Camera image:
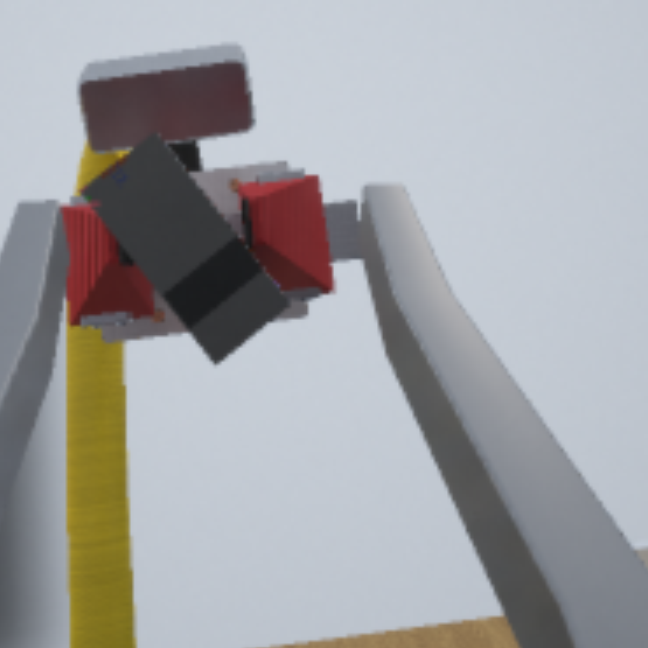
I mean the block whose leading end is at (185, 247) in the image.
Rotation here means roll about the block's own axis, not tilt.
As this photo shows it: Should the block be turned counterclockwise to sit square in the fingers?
No

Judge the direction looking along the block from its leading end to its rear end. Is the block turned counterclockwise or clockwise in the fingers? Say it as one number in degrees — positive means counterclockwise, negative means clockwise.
31

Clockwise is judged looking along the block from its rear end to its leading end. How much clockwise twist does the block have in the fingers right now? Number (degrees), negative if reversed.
31
